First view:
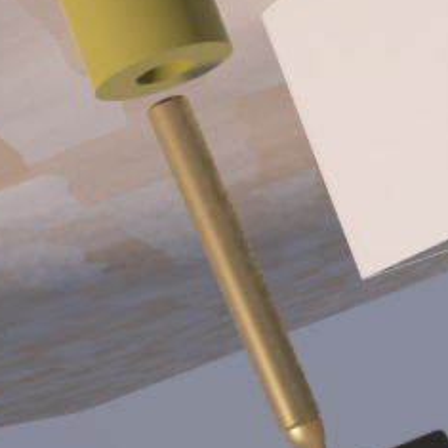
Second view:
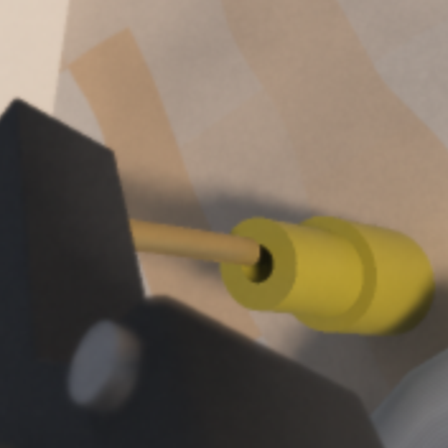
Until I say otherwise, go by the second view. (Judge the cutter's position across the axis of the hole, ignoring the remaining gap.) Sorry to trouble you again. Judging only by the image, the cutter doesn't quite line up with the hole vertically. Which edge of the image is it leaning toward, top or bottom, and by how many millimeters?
Top, 1.3 mm

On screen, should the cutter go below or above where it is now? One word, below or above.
below

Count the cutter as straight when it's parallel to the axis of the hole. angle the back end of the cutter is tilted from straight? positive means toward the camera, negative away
-2°

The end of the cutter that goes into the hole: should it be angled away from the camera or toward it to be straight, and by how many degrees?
Away from the camera, 2°
